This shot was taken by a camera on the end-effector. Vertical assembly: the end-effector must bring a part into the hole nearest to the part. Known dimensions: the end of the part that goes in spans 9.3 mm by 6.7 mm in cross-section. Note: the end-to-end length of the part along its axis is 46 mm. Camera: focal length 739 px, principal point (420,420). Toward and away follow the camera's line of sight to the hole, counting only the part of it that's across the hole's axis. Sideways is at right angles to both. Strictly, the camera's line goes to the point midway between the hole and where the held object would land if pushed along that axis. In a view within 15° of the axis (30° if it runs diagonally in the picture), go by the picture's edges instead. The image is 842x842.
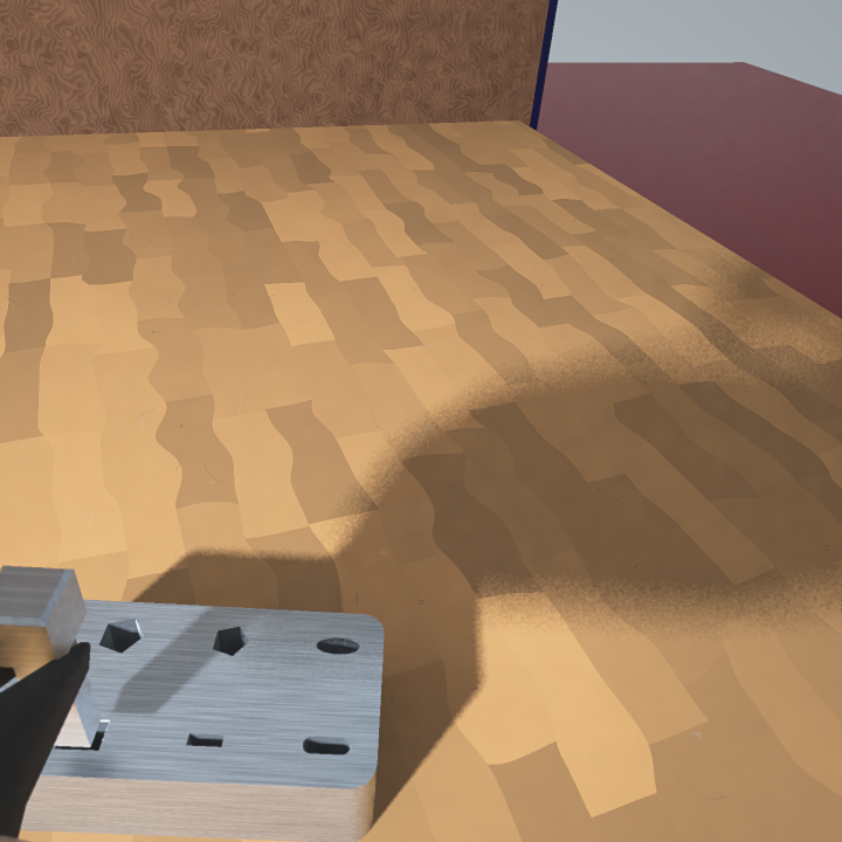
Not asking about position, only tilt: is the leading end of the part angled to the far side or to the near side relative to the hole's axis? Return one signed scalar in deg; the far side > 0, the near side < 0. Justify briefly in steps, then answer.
If it were straight, the part would be seen about 35° from end-on
It's seen about 35° from end-on
Its top leans 35 - 35 = 0°
Answer: 0

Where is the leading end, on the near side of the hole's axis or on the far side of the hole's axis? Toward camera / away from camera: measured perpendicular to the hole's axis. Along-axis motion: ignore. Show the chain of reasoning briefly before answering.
Leading end at (74,731), hole at (82,734)
Gap along the axis ≈ 8.3 mm
Pushed straight in, it lands at (81,751)
Its miss has a component of 15.1 px to the near side
Scale that way ≈ 3.79 px/mm
Offset = 15.1 / 3.79 = 4.0 mm
Answer: Near side

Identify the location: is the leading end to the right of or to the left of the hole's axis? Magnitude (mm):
Left, 1.3 mm

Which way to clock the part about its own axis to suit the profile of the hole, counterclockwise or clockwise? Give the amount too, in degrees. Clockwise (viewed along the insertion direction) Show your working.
Across its leading end, its midline runs from (51,730) to (96,732)
Matched to the hole, that would run from (51,730) to (96,732)
So it's rolled about 0°
Answer: 0 degrees

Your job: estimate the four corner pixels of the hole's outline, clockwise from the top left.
(66,719), (109,721), (98,750), (54,748)

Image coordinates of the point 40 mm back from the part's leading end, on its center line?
(29,611)

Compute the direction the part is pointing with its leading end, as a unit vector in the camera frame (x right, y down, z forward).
[-0.08, 0.80, 0.60]

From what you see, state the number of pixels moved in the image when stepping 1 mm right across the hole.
5.1
